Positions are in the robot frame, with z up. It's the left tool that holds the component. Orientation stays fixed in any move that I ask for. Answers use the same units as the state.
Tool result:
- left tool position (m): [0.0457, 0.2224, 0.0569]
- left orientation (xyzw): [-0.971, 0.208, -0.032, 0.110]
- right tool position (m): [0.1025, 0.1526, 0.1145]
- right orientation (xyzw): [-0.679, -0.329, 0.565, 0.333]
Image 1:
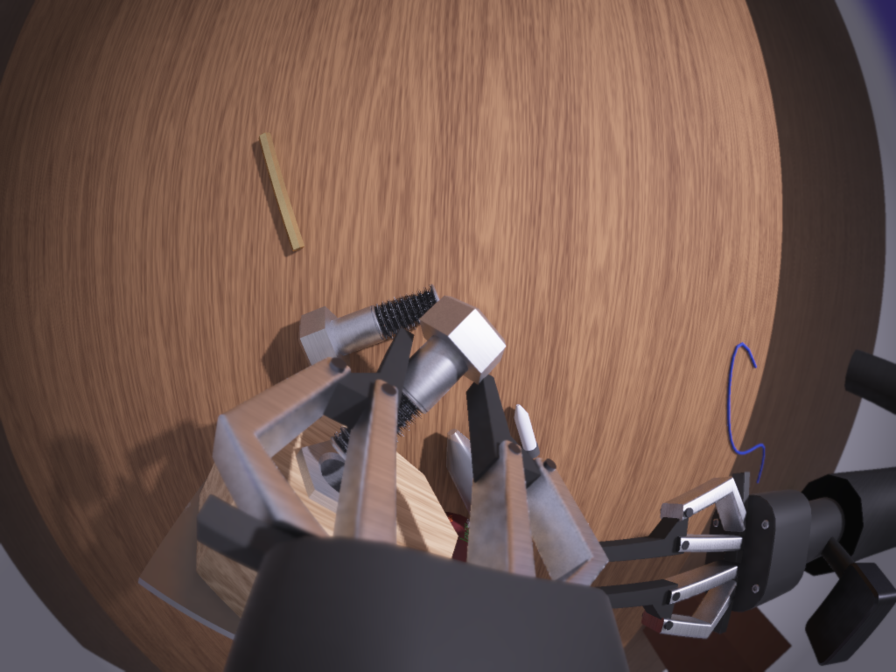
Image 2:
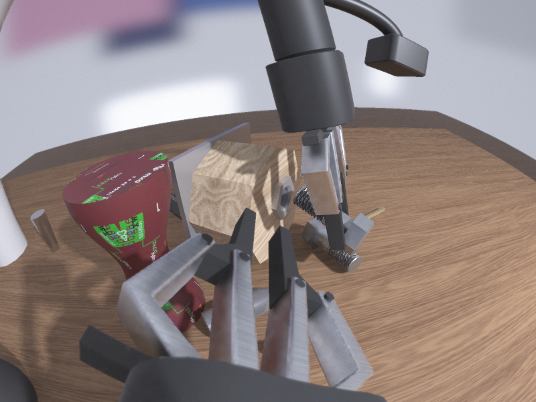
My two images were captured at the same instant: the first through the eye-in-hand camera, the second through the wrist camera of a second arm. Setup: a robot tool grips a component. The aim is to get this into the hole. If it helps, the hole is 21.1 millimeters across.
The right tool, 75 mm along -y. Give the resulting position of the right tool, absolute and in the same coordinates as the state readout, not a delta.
[0.1025, 0.0776, 0.1145]
